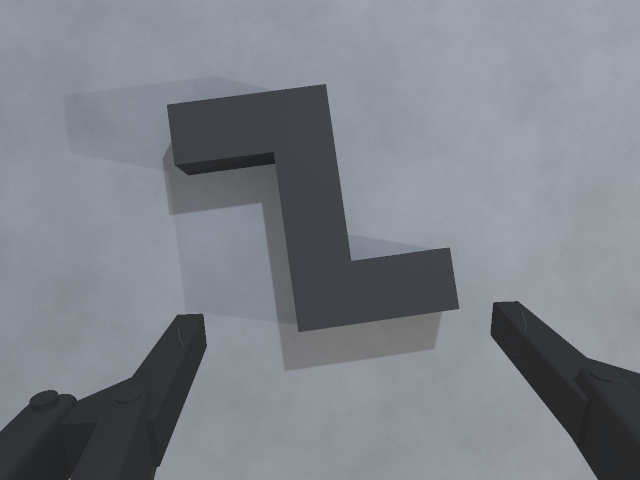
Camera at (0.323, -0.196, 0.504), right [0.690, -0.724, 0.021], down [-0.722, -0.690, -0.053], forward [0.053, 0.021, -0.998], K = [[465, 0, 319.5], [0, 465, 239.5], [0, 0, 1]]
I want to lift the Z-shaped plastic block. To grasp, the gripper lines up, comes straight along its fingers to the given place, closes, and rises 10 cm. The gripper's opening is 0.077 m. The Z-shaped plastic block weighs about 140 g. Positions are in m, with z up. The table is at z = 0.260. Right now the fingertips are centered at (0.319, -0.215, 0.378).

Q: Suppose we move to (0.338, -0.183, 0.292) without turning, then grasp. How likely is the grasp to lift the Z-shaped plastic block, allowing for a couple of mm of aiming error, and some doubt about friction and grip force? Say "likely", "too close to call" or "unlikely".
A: unlikely
